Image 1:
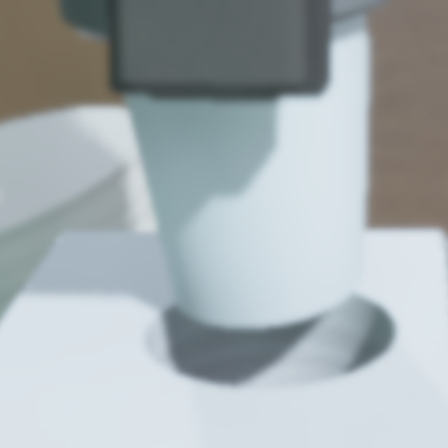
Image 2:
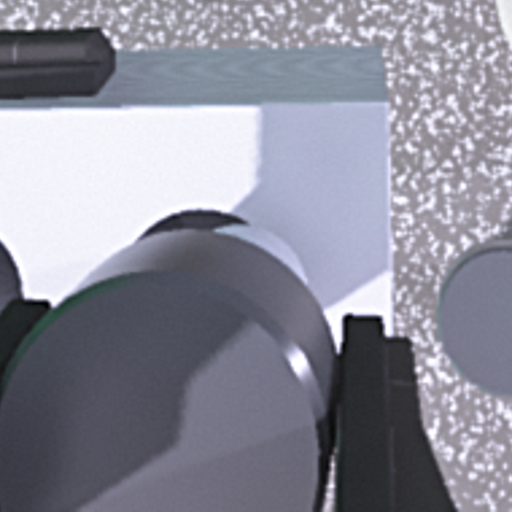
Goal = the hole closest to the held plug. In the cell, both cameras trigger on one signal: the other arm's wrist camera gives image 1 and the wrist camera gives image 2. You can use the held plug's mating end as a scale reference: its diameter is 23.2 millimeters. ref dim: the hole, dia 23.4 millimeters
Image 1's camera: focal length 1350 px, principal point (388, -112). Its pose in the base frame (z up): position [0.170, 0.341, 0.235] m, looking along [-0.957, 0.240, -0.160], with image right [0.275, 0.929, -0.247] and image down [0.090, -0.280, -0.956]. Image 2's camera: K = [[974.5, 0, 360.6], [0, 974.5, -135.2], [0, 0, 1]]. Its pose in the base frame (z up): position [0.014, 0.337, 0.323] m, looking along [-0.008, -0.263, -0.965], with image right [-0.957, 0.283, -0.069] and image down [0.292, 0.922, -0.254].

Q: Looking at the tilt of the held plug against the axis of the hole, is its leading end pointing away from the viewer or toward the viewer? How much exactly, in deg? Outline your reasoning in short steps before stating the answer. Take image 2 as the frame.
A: Leading end at (240, 293)
30 mm back along its center line: (189, 389)
If it were straight, that would be at (207, 415)
The difference has a component of 18.4 px toward the viewer
At about 9.48 px/mm, that's 18.4 / 9.48 = 1.9 mm
Its back end leans asin(1.9 / 30) = 4° that way, so its leading end points away from the viewer
Final answer: 4 degrees away
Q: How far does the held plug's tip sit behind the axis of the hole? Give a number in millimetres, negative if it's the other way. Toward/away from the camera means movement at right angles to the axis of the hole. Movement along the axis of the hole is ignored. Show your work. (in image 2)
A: Image 2: leading end at (240, 293), hole at (201, 292)
Image 1: leading end at (269, 281), hole at (271, 330)
Let g be the gap along the axis, d the offset away from image 2's camera, and s the offset to the right in image 2
s ≈ 5.3 mm
In image 2 it looks -1.6 mm out along the axis: 0.41 g + 0.91 d - 0.04 s = -1.6
In image 1 it looks 4.5 mm out along the axis: 0.92 g - 0.16 d + 0.36 s = 4.5
Solving: g = 2.4 mm, d = -2.6 mm
Final answer: -2.6
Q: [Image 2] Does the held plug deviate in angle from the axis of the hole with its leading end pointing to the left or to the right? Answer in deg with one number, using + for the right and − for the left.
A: 5
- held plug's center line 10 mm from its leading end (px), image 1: (258, 183)
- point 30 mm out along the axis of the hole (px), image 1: (269, 10)
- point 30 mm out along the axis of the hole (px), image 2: (157, 411)
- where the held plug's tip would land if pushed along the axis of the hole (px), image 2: (242, 286)
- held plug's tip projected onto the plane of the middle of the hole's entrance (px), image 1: (269, 305)
